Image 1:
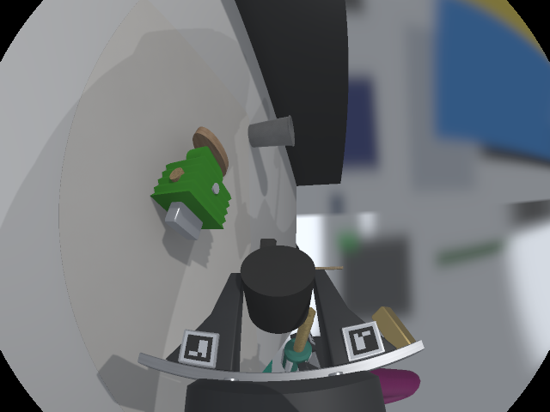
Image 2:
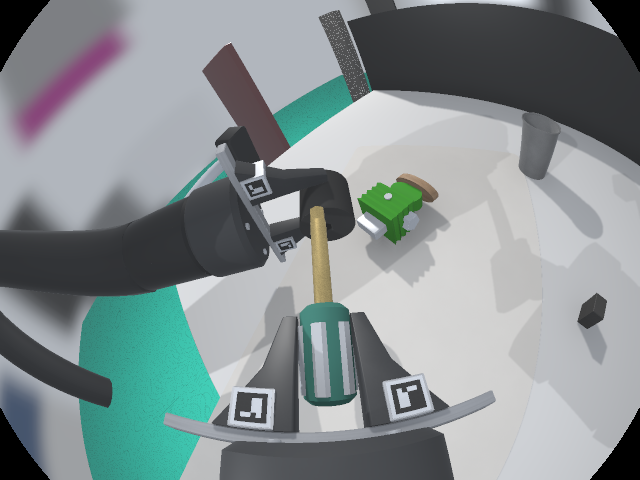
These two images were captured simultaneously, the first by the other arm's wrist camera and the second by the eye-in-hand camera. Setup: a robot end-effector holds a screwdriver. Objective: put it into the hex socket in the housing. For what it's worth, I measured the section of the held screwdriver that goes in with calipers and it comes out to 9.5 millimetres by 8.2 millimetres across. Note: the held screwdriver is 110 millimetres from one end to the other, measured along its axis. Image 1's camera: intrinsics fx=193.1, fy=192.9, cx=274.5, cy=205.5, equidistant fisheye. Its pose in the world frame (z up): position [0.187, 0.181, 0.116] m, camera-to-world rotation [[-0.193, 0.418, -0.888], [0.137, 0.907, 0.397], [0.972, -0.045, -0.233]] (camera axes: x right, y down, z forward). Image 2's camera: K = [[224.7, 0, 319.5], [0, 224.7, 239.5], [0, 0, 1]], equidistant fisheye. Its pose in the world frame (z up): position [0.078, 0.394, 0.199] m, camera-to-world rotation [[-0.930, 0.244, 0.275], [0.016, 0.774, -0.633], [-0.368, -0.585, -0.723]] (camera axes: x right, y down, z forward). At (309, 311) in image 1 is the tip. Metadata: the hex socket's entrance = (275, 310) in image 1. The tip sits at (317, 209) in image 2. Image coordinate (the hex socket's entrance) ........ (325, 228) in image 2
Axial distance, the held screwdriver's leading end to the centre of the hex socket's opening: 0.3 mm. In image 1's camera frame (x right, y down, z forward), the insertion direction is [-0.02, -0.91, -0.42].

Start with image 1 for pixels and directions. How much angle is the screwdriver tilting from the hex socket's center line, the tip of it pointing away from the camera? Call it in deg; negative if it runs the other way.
+1
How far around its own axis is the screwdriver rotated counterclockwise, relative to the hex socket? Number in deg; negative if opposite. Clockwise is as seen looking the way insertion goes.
-3
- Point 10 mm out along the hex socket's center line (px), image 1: (275, 318)
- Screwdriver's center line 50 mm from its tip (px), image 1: (300, 342)
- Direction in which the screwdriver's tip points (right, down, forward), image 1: [0.02, -0.91, -0.42]
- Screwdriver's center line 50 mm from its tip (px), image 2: (322, 285)
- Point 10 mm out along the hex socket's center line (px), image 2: (326, 240)
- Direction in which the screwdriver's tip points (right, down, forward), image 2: [-0.06, -0.86, 0.51]
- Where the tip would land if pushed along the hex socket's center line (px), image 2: (317, 209)
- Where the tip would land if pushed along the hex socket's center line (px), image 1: (309, 311)
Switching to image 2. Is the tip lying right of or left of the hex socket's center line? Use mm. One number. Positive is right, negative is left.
-4.4
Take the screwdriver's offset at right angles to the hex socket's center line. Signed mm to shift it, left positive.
-4.4 mm
